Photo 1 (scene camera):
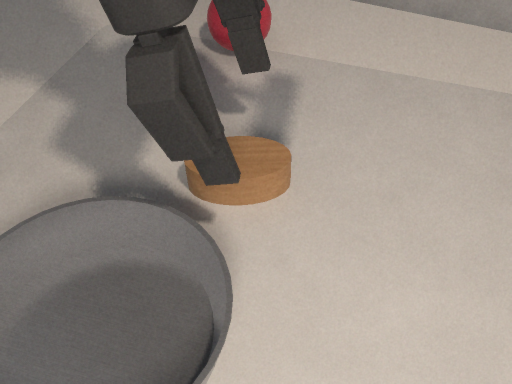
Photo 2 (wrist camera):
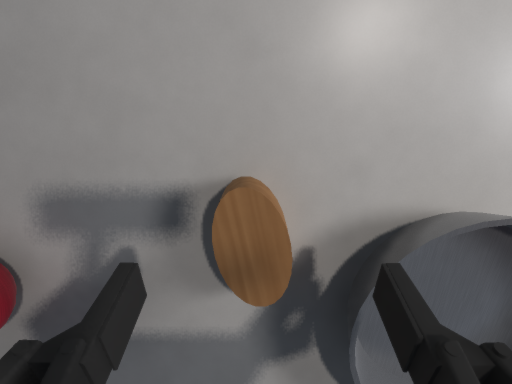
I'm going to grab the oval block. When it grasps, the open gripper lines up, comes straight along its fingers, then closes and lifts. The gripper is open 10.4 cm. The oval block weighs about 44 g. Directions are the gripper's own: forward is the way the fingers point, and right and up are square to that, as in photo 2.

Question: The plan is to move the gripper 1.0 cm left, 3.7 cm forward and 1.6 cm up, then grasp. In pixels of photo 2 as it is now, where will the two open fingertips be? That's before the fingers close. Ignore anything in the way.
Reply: (142, 203) and (339, 203)

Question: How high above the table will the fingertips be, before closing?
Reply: 3.4 cm

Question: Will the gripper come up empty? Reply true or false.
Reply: true

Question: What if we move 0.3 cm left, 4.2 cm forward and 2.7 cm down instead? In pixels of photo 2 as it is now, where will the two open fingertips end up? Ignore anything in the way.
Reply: (171, 257) and (339, 257)

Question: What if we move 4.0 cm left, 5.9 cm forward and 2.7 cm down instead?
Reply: (122, 239) and (278, 239)

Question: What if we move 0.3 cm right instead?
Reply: (150, 279) and (384, 280)

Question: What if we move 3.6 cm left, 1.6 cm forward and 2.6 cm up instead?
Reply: (63, 211) and (295, 211)
